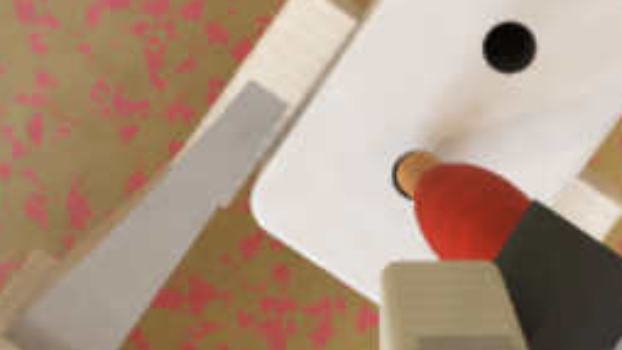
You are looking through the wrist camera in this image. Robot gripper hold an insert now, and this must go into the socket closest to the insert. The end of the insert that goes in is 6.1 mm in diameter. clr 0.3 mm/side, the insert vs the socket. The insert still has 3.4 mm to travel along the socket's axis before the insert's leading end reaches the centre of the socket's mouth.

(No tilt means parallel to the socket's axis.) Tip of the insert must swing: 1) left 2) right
2
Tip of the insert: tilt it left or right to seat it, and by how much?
Right by 9°
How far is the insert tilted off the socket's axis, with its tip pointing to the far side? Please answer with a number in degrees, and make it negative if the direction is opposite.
7
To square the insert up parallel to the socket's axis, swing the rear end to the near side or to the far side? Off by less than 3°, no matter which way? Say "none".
Far side
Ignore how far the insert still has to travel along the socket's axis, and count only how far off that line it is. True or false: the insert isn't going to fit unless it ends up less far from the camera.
False
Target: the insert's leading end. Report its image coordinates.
(419, 173)
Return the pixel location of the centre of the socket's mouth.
(418, 175)
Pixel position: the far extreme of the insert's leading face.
(420, 196)
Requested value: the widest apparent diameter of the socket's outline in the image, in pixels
50 px
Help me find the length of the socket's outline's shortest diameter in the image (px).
47 px
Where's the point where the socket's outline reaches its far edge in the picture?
(419, 199)
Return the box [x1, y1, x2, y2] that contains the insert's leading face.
[396, 150, 442, 196]
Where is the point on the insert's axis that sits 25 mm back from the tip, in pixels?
(455, 204)
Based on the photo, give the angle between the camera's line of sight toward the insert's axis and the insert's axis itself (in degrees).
12°
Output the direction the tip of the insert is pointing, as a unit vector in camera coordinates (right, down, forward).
[-0.09, -0.05, 0.99]
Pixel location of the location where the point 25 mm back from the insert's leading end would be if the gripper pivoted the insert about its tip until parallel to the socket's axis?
(422, 231)
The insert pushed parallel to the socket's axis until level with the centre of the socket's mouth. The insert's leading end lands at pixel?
(419, 166)
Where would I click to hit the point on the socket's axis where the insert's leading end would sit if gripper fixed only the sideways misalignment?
(418, 182)
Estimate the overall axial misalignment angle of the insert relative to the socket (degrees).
11°
